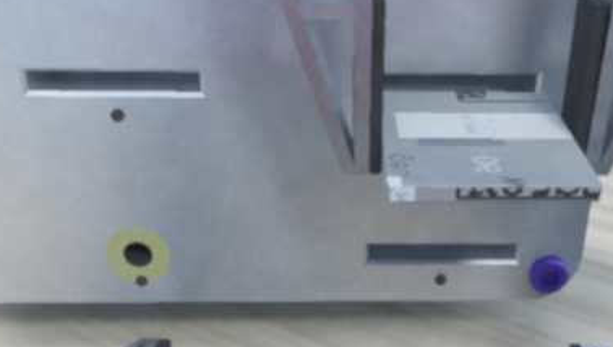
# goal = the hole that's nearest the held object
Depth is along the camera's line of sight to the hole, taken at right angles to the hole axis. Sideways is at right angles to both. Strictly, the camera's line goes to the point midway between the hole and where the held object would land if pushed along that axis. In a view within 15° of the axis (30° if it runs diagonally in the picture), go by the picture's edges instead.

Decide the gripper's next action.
It's lined up and straight, so push it straight in.

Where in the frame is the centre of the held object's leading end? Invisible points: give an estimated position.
(459, 98)

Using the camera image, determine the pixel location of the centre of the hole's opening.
(454, 85)

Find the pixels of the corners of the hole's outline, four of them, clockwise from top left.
(370, 74), (538, 75), (536, 95), (369, 94)

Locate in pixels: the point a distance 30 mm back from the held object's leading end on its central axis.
(492, 186)

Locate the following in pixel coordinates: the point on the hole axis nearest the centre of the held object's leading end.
(458, 96)

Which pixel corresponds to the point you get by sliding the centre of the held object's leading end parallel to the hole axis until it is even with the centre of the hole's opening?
(455, 86)
